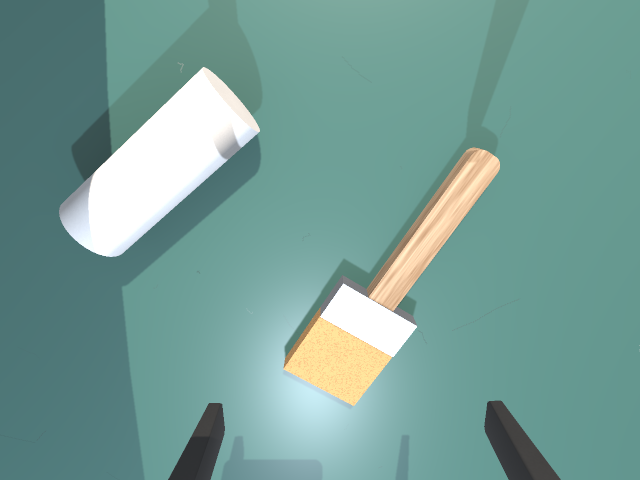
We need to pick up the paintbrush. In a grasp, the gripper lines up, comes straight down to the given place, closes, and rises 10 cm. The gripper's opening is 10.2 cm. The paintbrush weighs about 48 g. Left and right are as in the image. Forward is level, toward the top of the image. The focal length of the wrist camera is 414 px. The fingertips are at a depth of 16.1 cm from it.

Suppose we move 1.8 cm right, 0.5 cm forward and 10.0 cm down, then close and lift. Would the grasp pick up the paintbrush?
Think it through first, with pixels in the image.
Open fingertips: (290, 294) and (456, 292)
Their height above the table: 0.6 cm
Way in: clear.
The fingers overlap it by 0.7 cm from their tips.
Width at the pads: 5.1 cm
Once gripped, the pads press on it about 20° from head-on.
Weight: about 48 g
Center of mass: (376, 304), 0.9 cm horizontally from the middle of where it's gripped
The pads can hold that.
Answer: Yes.
